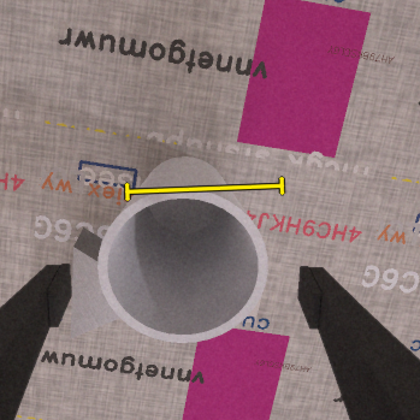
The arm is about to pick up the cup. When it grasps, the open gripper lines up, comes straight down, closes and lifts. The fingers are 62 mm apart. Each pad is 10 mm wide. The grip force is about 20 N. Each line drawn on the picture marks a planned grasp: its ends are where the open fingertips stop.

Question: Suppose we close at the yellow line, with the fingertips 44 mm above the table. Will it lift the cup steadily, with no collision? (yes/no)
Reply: no
